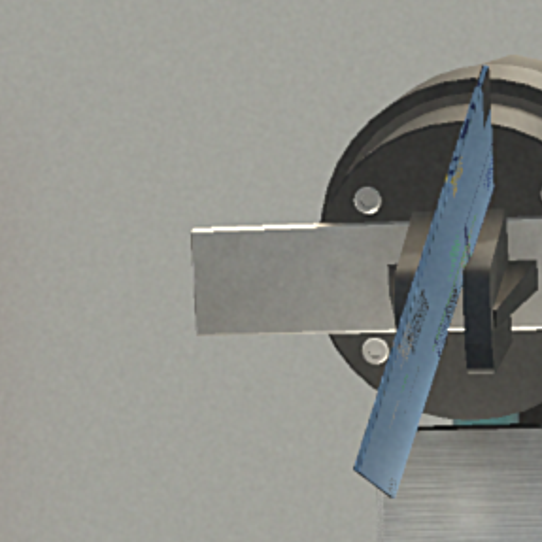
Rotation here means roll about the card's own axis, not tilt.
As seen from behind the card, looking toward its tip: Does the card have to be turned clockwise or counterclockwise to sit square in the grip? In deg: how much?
clockwise, 18.6 degrees
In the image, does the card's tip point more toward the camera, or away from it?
toward
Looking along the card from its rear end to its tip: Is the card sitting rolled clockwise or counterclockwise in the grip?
counterclockwise
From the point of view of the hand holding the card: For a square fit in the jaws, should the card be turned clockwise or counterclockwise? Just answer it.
clockwise
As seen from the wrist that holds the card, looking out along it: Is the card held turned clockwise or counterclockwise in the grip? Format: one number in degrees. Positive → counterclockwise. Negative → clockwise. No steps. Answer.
18.6
